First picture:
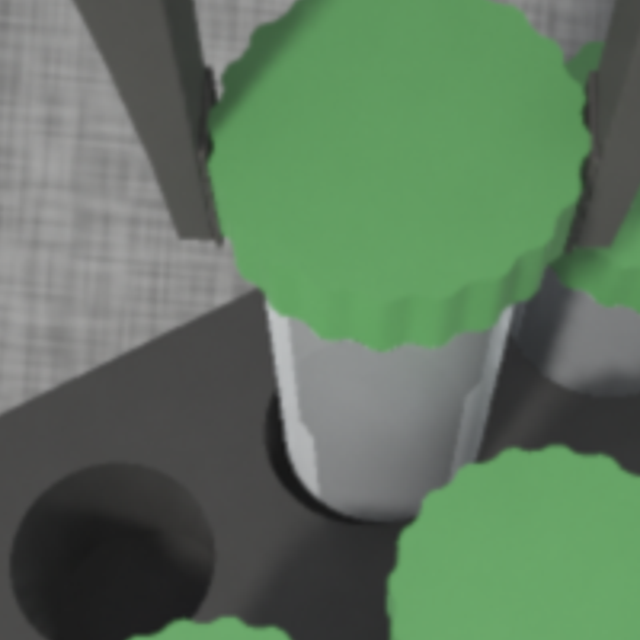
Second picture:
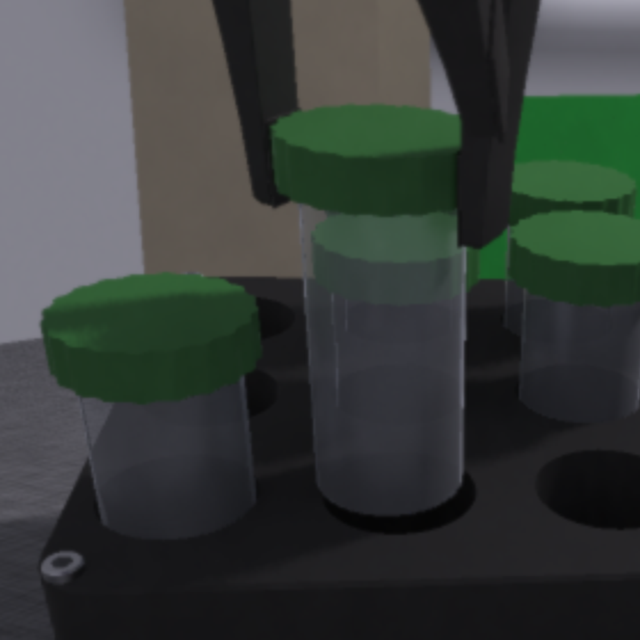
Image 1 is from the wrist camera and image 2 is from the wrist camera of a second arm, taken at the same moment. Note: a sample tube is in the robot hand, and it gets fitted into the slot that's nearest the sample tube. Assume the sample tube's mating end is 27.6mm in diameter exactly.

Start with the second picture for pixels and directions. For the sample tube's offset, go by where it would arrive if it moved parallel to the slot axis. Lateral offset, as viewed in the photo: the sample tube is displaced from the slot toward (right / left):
Left
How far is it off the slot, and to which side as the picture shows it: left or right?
1.8 mm to the left
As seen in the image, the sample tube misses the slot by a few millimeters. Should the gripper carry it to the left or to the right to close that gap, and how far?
To the right, 1.8 mm
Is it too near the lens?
No
